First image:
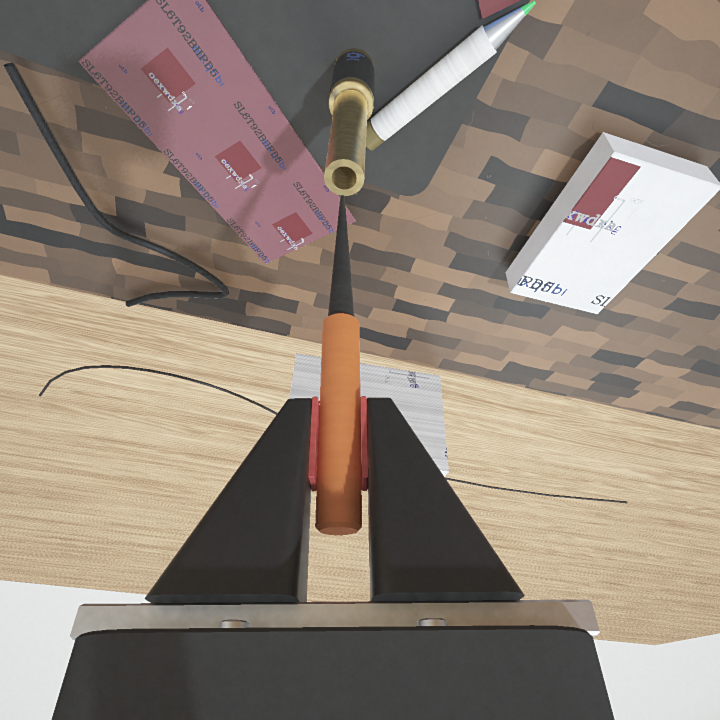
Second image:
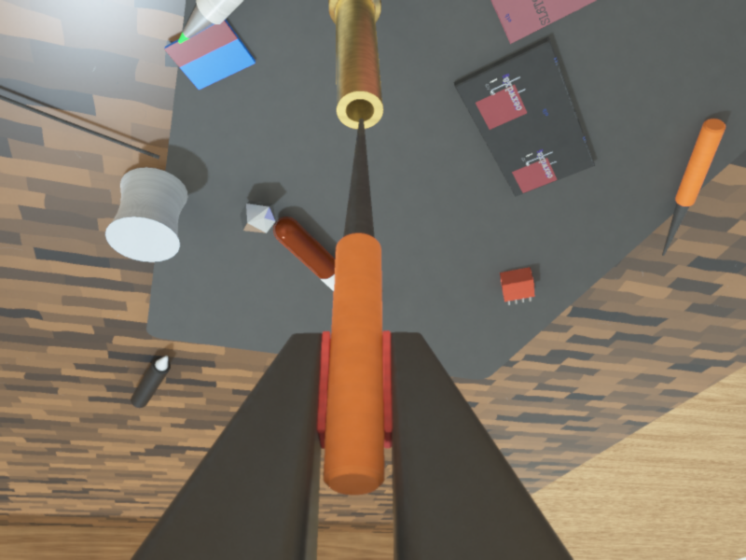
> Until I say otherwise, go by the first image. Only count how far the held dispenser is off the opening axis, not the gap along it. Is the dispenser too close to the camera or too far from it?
Too far
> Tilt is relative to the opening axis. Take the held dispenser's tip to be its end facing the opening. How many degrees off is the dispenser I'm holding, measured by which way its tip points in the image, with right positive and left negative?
-3°
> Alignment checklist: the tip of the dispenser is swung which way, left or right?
left
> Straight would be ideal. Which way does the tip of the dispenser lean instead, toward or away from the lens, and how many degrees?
Toward the lens, 7°
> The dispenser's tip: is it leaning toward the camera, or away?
toward
